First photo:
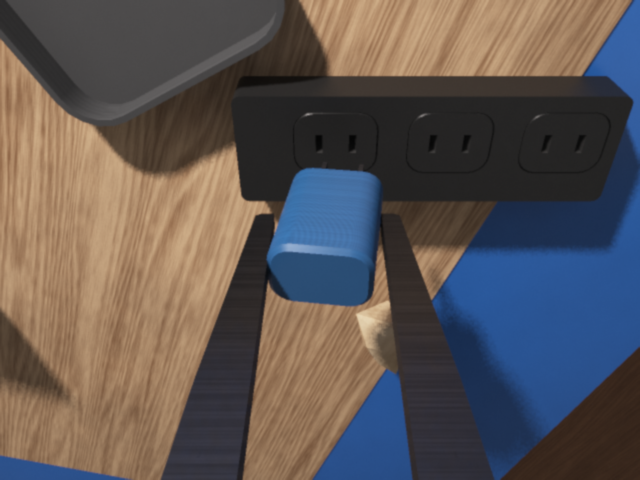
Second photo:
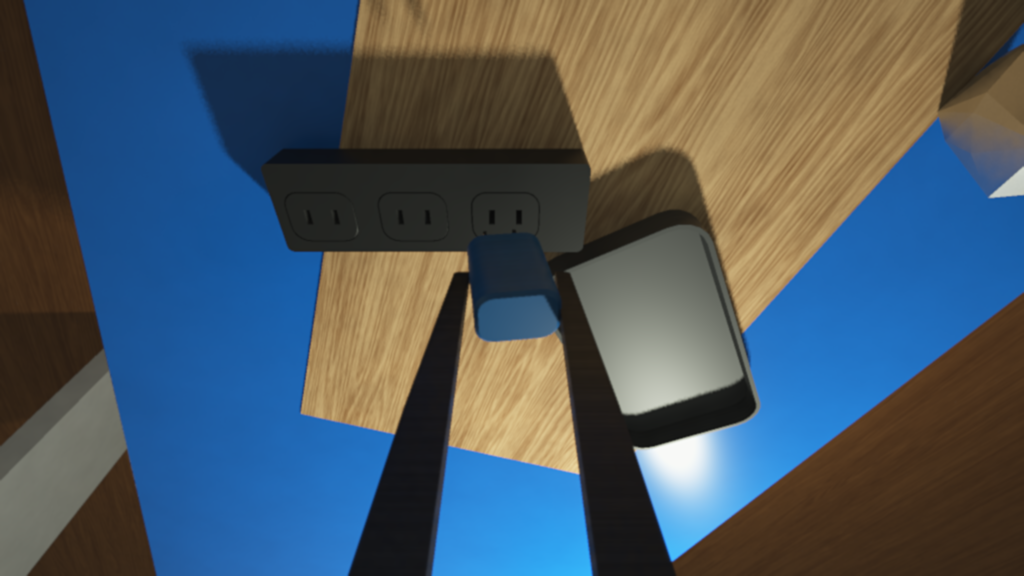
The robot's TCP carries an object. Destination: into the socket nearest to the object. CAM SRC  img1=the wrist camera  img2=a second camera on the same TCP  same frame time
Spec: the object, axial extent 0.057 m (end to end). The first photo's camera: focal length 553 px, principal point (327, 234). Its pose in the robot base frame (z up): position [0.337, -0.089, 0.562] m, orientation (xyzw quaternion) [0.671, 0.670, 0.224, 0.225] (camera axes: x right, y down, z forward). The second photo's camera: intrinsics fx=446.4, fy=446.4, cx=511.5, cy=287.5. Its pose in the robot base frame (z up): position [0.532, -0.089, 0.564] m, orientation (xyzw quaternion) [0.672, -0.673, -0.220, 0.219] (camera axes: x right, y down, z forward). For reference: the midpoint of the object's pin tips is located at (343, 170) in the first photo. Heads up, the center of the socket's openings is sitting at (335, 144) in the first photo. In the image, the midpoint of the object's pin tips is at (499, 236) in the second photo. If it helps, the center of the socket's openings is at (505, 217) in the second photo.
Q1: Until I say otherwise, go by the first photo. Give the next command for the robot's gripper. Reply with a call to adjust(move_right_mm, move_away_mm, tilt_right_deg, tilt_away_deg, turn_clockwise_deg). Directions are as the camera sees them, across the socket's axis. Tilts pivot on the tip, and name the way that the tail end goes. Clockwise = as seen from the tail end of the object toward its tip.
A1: adjust(-2.4, -0.6, 8, 0, 0)
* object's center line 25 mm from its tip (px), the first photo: (334, 211)
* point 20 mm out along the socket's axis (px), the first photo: (336, 171)
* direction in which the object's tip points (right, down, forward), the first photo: [0.13, -0.61, 0.78]
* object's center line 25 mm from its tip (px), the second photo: (506, 267)
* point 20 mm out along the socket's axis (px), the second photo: (504, 238)
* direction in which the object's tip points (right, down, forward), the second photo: [-0.13, -0.57, 0.81]
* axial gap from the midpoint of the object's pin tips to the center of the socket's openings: 18.7 mm
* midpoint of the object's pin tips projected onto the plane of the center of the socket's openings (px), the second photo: (500, 216)
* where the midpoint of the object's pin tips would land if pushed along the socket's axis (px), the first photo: (342, 145)
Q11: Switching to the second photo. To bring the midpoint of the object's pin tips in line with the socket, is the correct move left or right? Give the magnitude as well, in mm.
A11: 2.5 mm right
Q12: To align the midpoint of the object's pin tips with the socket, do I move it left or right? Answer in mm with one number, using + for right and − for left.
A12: 2.5
